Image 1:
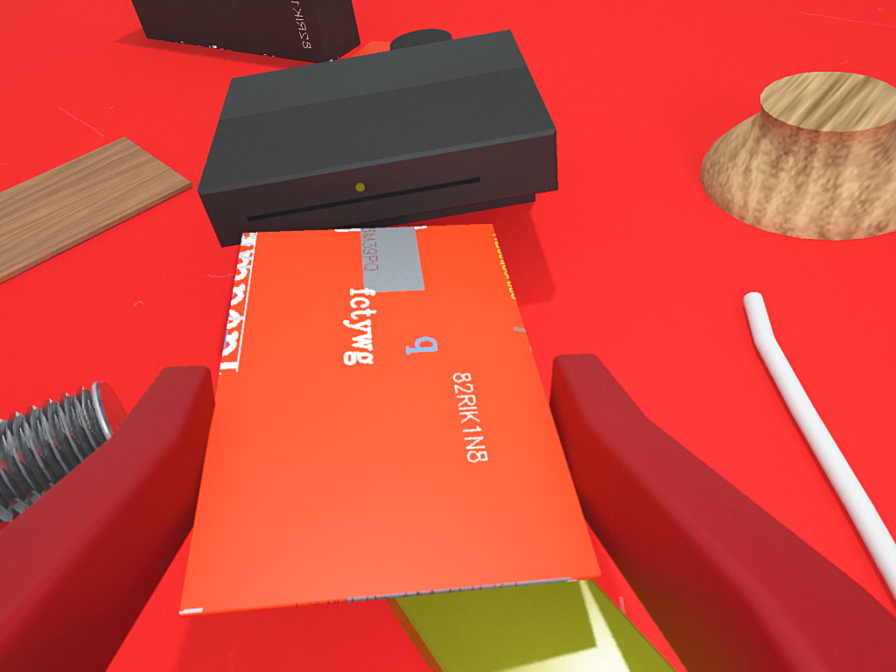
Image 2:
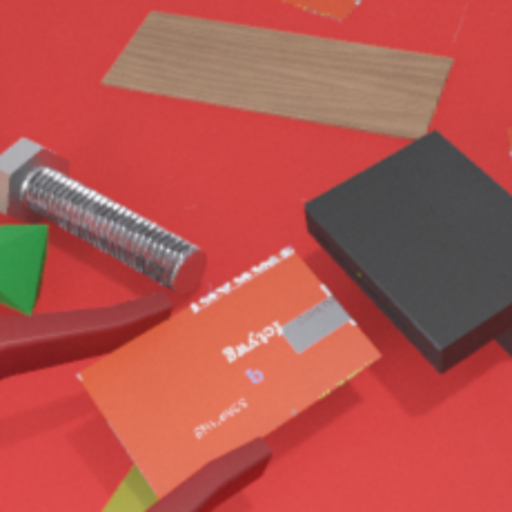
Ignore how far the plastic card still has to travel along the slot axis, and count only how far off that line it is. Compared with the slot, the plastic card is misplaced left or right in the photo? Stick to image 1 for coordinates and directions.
Right

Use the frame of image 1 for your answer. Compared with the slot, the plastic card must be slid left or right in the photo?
Left

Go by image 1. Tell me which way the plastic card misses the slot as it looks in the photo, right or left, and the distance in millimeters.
Right, 1 millimeter

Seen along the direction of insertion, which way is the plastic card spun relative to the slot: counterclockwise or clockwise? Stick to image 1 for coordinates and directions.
It's spun clockwise.

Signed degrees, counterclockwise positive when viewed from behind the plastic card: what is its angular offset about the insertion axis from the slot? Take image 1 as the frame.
-10
